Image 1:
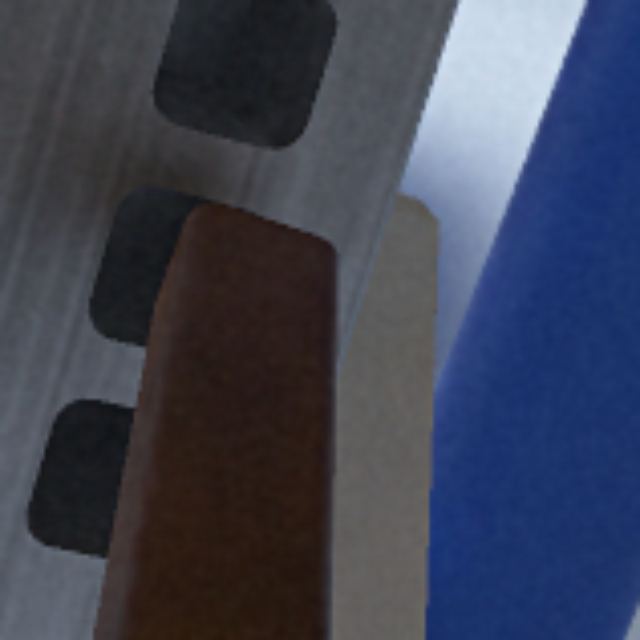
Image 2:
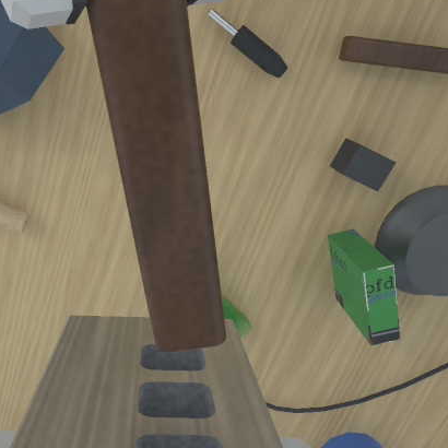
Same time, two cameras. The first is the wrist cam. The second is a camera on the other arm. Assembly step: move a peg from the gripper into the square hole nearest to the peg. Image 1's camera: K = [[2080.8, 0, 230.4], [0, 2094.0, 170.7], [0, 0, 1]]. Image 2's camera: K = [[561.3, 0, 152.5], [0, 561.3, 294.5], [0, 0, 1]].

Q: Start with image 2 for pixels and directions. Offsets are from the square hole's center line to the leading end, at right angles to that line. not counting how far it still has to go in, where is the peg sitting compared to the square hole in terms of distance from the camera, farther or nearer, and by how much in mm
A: farther, 3.2 mm
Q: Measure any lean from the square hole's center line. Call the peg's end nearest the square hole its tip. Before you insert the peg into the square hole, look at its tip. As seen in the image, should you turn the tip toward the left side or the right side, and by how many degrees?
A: The left side, 9.7 degrees
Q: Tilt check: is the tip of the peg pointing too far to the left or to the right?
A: right
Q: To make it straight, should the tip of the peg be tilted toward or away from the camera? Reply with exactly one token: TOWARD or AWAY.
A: TOWARD
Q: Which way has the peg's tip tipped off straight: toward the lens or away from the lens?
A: Away from the lens, by 15.4°.
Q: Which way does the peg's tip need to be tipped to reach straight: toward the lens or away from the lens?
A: Toward the lens, by 15.4°.
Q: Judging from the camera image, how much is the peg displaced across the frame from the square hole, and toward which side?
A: 1.9 mm toward the right
